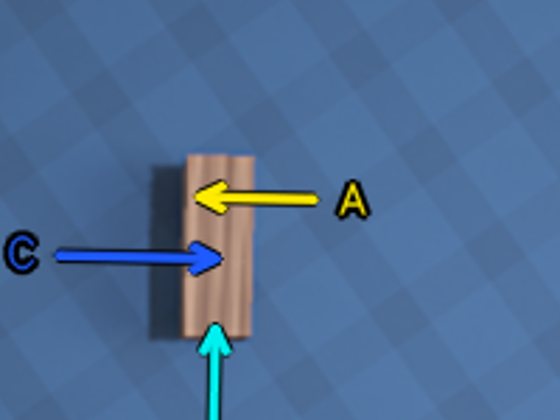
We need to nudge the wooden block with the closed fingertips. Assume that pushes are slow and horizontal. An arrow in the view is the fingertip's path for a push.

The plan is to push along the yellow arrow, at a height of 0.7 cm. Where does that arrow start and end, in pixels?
From (313, 199) to (200, 197)

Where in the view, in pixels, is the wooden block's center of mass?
(215, 250)

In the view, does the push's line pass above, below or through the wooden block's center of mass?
Above it

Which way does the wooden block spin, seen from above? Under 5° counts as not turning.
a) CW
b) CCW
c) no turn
b
